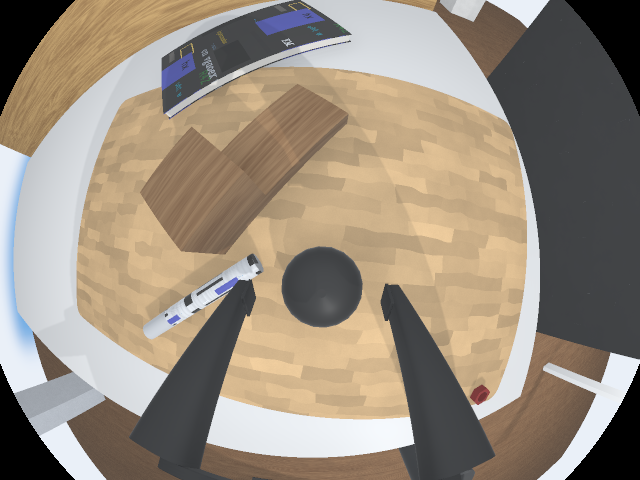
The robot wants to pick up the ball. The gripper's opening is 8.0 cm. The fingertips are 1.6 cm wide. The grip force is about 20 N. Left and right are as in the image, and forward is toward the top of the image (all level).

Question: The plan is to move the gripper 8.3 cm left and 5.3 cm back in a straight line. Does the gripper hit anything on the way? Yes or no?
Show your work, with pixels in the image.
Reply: Path of the gripper's tip: (317, 292) to (204, 356)
Height above the table: 3.1 cm to 3.1 cm
After 1.9 cm, a finger hits the ball at (357, 306).
Answer: Yes
